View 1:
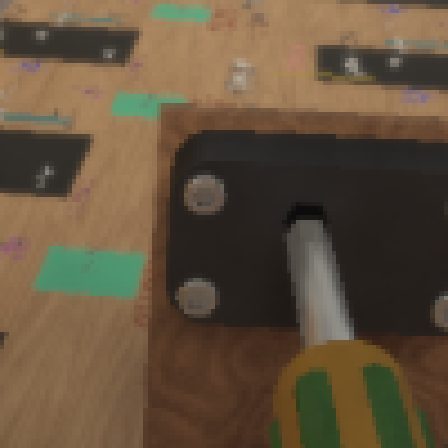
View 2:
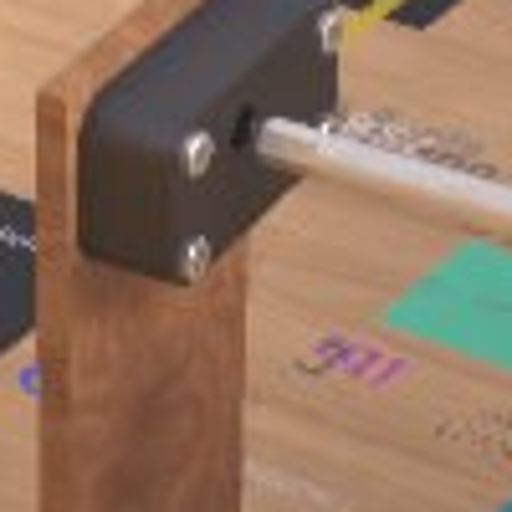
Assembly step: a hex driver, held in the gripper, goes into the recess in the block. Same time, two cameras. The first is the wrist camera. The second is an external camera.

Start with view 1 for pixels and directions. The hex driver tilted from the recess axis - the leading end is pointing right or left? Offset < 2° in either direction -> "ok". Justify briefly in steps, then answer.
Leading end at (307, 236)
50 mm back along its center line: (339, 391)
If it were straight, that would be at (340, 386)
The difference has a component of 1.7 px left
At about 7.92 px/mm, that's 1.7 / 7.92 = 0.2 mm
Its tail end leans asin(0.2 / 50) = 0° that way
Answer: ok

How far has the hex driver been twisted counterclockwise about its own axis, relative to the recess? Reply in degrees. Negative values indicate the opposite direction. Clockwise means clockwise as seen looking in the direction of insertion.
2
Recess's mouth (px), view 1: (306, 224)
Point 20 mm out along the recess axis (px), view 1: (317, 274)
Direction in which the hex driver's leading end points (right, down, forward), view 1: [0.00, -0.48, 0.88]
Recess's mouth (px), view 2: (244, 128)
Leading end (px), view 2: (264, 138)
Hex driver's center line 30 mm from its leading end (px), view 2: (445, 193)
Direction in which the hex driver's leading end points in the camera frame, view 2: [-0.84, -0.28, 0.47]
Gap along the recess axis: 3.5 mm
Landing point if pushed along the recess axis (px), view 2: (243, 132)
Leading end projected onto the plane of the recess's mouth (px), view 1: (305, 228)
